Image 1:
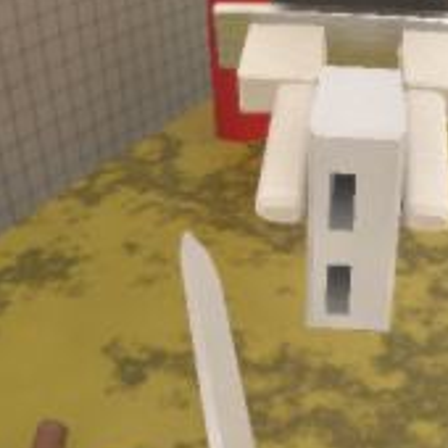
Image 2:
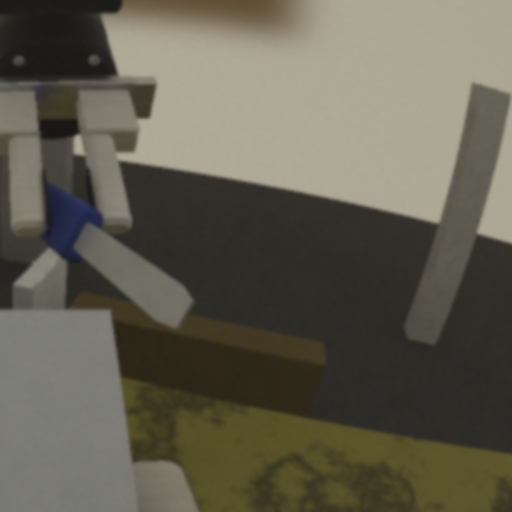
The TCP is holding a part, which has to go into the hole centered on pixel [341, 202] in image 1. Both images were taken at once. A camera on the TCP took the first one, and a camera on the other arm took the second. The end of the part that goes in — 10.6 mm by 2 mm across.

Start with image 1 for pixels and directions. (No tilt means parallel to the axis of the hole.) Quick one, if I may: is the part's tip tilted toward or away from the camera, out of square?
Toward
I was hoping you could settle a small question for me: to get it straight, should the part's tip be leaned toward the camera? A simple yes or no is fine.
No
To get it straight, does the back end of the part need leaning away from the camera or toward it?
Toward the camera
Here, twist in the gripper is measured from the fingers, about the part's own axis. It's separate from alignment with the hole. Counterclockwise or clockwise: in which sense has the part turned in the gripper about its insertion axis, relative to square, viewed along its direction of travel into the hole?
Counterclockwise
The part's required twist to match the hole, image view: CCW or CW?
CW
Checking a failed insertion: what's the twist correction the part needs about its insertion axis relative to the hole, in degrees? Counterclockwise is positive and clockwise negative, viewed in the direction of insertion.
-31°
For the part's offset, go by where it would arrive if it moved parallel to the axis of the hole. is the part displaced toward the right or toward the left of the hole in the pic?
toward the left
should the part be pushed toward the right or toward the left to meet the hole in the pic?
toward the right
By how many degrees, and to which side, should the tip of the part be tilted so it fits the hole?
19° to the right
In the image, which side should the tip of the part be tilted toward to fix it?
Right
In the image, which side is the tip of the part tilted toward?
Left
